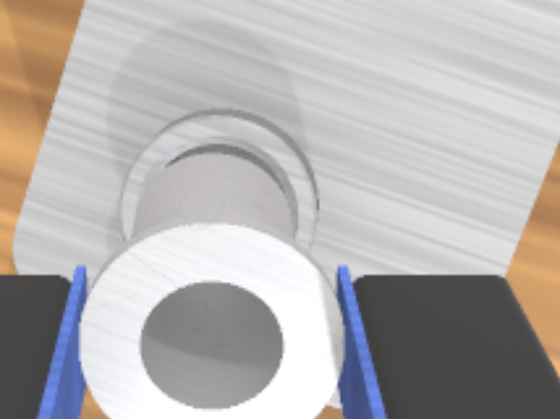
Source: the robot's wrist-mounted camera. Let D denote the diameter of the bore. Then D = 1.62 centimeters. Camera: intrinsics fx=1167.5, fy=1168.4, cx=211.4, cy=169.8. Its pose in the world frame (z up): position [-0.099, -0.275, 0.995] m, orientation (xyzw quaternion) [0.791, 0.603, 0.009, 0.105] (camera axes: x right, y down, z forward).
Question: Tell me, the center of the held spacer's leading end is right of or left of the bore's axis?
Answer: right
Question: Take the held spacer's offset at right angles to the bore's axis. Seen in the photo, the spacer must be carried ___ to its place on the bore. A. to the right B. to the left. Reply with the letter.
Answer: B
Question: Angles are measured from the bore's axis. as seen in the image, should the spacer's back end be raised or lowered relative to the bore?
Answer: it should be raised.
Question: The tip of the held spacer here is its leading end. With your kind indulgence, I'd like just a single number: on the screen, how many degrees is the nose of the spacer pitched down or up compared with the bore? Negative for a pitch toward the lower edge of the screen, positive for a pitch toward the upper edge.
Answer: +9°
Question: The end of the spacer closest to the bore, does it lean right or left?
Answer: It leans left.
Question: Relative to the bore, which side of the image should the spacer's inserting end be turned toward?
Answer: Right
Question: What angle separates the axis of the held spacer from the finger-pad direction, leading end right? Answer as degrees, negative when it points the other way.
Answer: 0
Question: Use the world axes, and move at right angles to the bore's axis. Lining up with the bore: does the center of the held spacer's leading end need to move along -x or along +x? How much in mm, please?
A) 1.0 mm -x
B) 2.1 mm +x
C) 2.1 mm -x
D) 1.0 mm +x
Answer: B
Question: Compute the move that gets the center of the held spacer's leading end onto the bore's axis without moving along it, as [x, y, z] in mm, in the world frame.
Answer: [2.1, -2.2, 0.0]
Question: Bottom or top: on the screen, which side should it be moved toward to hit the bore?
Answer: bottom
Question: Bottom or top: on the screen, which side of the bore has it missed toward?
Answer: top
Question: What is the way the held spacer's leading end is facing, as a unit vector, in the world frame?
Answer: [-0.18, -0.06, -0.98]
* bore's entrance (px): (216, 215)
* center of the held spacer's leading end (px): (213, 227)
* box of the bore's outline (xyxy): [147, 145, 287, 283]
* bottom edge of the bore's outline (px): (216, 283)
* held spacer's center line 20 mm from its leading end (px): (212, 319)
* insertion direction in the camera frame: [0.11, -0.18, 0.98]
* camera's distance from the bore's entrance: 13.4 cm
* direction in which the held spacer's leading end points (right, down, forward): [0.00, -0.33, 0.94]
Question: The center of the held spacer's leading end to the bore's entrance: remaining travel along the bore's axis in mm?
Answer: Can't tell exactly from nearly end-on: about 15 to 29 mm. A look from the side would settle it.
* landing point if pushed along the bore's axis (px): (229, 193)
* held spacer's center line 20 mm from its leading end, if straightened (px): (186, 282)
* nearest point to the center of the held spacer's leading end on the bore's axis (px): (197, 253)
